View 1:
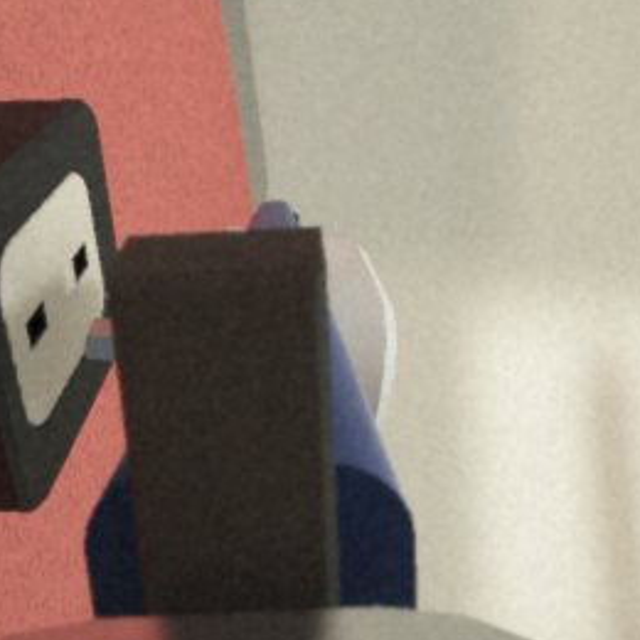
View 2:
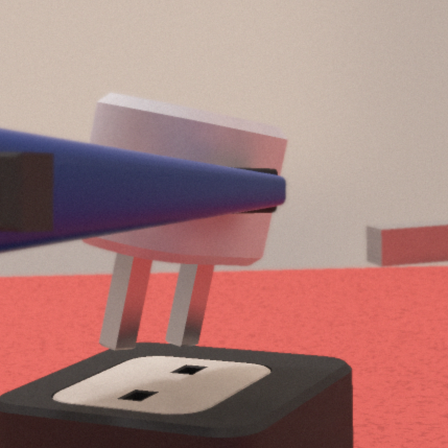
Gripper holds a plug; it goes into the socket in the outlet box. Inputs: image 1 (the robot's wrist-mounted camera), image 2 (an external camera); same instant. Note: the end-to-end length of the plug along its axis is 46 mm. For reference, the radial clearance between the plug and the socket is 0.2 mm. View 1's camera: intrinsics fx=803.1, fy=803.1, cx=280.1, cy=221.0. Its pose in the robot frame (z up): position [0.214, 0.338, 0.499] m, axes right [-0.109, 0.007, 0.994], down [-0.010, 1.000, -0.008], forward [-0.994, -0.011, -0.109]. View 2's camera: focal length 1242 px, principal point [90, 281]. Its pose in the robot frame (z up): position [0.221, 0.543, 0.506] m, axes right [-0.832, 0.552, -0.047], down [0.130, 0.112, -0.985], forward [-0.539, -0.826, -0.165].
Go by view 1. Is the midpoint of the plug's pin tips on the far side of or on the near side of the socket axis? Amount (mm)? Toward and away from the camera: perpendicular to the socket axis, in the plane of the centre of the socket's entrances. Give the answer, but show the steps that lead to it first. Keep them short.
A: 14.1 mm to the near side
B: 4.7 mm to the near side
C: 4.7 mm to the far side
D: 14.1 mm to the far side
View 1: tip at [98, 308], socket at [60, 291]
View 2: tip at [150, 345], socket at [164, 382]
Let g be the gap along the axis, d the offset away from view 1's camera, and s the offset downward in view 1
s ≈ 2.9 mm
In view 1 it looks 6.2 mm out along the axis: 0.93 g + 0.37 d = 6.2
In view 2 it looks -2.5 mm across the axis (right is positive): 0.85 d + 0.52 s = -2.5
Solving: g = 8.5 mm, d = -4.7 mm
Final answer: B

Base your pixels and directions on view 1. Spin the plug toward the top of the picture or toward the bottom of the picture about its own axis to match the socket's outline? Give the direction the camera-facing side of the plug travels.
down

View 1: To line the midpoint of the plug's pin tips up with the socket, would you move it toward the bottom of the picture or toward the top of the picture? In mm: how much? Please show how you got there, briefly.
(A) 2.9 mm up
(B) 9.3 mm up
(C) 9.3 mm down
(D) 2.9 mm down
Tip at [98, 308], socket at [60, 291]
Gap along the axis ≈ 8.6 mm
Pushed straight in, it lands at [49, 308]
Its miss has a component of 16.7 px toward the bottom of the picture
Scale that way ≈ 5.83 px/mm
Offset = 16.7 / 5.83 = 2.9 mm
Final answer: A

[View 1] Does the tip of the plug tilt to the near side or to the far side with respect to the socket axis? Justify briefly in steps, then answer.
If it were straight, the plug would be seen about 71° from end-on
It's seen about 84° from end-on
Its tail end leans 84 - 71 = 13° to the far side, so its tip points to the near side
Final answer: near side

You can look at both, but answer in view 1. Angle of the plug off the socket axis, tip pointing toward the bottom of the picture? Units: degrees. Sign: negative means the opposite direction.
-5

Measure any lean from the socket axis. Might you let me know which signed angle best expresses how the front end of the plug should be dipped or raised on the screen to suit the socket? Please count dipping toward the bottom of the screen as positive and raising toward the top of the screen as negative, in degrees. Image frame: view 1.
+5°
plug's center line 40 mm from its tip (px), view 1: [332, 329]
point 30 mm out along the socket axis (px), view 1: [229, 291]
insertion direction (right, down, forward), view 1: [-0.99, 0.01, 0.11]
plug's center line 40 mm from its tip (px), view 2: [191, 143]
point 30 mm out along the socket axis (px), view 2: [158, 233]
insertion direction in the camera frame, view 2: [0.05, 0.99, 0.17]
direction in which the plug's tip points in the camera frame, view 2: [-0.19, 0.97, 0.13]
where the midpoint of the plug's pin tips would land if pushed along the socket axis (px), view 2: [151, 388]

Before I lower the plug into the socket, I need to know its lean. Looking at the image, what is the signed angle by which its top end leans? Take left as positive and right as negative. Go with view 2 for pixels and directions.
-14°

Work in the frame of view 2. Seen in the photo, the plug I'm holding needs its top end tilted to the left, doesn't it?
Yes

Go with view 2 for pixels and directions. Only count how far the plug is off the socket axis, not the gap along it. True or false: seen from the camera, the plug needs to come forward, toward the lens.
False
